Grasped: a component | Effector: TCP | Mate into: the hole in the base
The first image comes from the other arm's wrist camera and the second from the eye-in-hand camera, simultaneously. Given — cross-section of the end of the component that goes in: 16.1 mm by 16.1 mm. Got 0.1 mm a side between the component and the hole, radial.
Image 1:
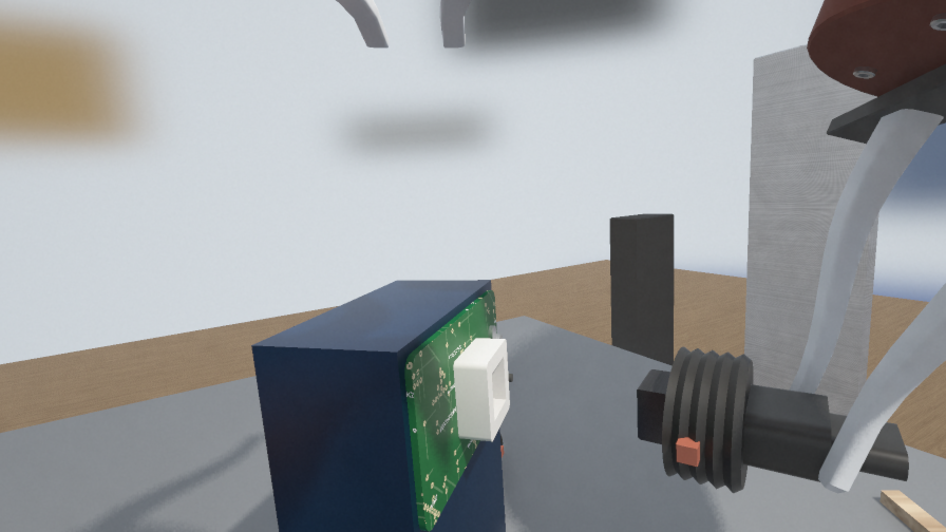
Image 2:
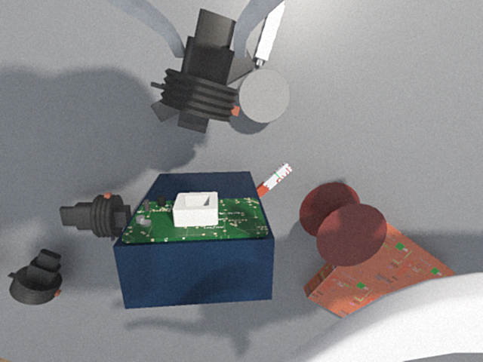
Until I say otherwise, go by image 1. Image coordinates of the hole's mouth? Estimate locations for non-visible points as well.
[499, 387]

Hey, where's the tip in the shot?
[643, 402]

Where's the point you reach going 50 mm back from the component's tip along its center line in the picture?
[848, 441]

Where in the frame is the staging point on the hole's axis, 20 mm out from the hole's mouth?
[558, 391]

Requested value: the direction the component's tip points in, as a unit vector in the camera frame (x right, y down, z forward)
[-0.83, -0.04, 0.56]

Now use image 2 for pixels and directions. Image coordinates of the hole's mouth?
[196, 200]

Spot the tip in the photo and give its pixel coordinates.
[192, 127]

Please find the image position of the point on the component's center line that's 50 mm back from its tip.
[213, 36]

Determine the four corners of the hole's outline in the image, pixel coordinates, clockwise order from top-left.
[185, 195], [209, 195], [209, 205], [182, 206]

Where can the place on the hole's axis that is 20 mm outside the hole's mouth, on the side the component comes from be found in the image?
[194, 171]

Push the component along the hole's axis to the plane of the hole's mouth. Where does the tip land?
[196, 199]

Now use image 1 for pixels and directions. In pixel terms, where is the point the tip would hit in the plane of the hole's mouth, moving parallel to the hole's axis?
[499, 392]

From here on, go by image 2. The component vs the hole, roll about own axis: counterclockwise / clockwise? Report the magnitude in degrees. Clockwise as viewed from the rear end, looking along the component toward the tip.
counterclockwise, 1 degree

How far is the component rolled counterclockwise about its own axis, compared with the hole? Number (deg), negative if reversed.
1

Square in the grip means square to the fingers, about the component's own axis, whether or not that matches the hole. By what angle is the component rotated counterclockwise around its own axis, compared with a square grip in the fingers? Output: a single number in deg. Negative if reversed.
6

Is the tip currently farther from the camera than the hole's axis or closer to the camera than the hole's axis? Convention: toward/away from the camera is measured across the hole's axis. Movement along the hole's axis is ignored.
farther

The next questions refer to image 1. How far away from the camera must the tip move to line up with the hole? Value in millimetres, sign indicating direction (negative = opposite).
-0.7

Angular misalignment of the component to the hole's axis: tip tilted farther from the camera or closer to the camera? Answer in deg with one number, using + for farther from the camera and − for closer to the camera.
15

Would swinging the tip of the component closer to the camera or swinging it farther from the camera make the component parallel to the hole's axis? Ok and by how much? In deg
closer, 15 degrees
